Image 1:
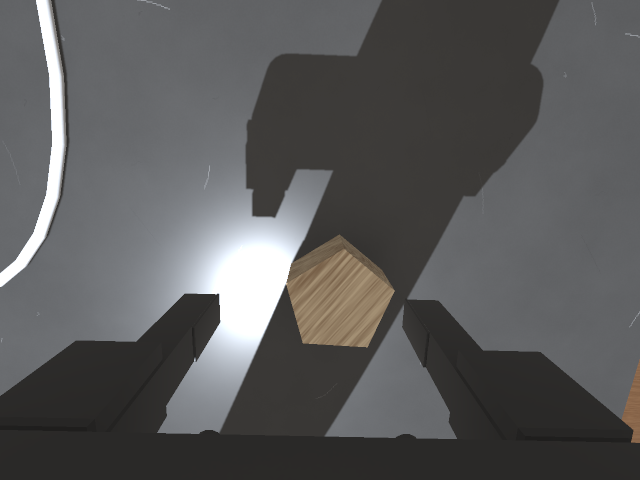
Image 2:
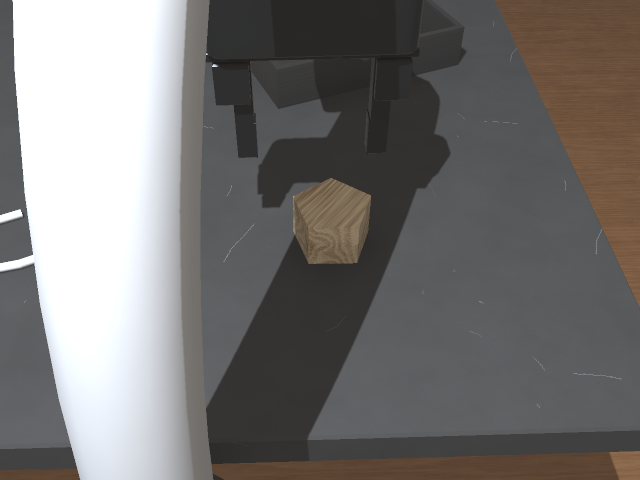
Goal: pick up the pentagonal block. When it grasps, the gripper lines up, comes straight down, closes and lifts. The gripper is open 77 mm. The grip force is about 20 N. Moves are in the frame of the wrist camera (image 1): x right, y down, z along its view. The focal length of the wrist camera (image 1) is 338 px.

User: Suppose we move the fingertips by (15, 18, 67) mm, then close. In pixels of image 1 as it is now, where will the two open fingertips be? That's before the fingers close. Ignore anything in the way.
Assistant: (276, 314) and (400, 318)

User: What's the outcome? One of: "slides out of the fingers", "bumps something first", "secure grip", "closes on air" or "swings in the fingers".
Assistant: secure grip
